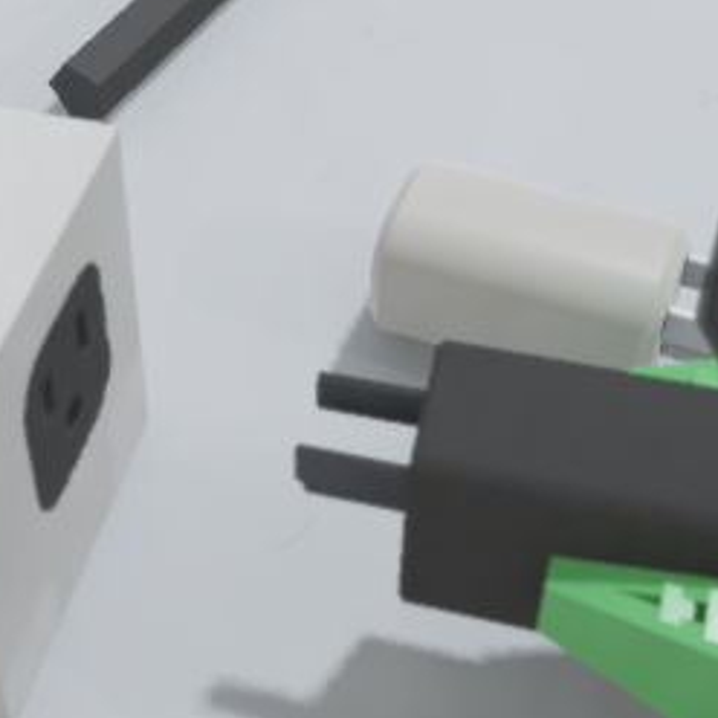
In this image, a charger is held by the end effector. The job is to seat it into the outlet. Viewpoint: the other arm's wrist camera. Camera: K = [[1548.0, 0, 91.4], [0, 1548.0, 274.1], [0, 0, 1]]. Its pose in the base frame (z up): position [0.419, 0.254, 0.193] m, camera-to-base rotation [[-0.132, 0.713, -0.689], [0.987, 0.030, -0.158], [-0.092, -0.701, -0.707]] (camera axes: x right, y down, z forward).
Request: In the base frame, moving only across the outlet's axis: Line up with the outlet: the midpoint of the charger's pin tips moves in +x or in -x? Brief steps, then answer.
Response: Move down in the image ≈ -0.9 mm, along [0.77, -0.18, -0.61]
Move away from the camera ≈ 0.4 mm, along [-0.59, 0.14, -0.80]
x: -0.9 × 0.77 + 0.4 × -0.59 = -0.9 mm
Answer: -x
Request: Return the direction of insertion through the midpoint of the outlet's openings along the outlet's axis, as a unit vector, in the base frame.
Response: [-0.23, -0.97, 0.00]
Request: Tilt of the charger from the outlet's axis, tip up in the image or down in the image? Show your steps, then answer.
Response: Tip at (305, 448)
50 mm back along its center line: (697, 527)
If it were straight, that would be at (696, 538)
The difference has a component of 11.4 px up in the image
At about 8.01 px/mm, that's 11.4 / 8.01 = 1.4 mm
Its back end leans asin(1.4 / 50) = 2° that way, so its tip points down in the image
Answer: down
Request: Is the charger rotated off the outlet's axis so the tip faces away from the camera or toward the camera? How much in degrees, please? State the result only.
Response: 1° toward
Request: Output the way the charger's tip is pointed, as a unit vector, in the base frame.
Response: [-0.19, -0.98, 0.00]
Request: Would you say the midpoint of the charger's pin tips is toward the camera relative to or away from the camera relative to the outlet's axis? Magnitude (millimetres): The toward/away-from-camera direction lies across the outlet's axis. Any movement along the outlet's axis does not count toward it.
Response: 0.4 mm toward
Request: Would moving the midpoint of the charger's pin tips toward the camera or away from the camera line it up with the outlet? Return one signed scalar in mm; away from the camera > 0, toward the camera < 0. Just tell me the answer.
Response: 0.4
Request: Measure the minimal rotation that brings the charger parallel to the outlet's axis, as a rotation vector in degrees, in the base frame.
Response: [0, 0, -2]
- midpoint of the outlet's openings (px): (70, 388)
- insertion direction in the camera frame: [-0.93, -0.19, 0.31]
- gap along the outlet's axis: 34.5 mm
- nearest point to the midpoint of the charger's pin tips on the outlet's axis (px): (307, 442)
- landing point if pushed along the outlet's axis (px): (68, 394)
